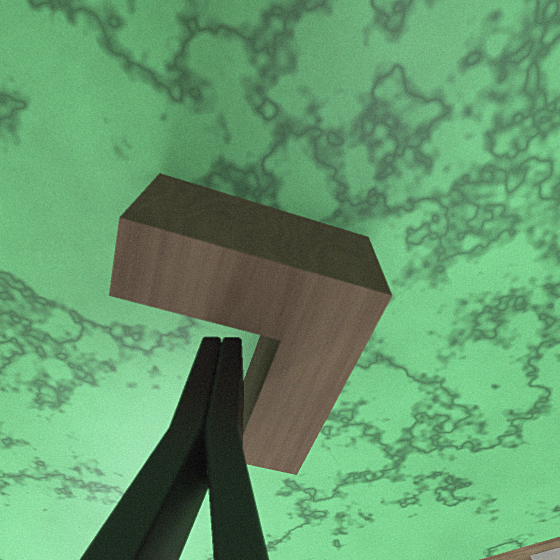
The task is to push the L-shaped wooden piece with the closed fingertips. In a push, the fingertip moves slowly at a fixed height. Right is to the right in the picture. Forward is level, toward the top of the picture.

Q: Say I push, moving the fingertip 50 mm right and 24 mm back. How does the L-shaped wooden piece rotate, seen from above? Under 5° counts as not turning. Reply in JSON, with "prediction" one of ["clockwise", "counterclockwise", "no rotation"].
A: {"prediction": "counterclockwise"}

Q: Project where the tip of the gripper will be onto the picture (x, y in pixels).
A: (389, 428)

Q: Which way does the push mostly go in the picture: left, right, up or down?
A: right

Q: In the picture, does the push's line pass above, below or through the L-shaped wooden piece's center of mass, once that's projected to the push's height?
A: Below it

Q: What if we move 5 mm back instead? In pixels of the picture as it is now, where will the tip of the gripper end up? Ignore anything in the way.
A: (225, 381)

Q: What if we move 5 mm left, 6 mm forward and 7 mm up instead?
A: (199, 369)

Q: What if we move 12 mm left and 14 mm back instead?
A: (187, 403)
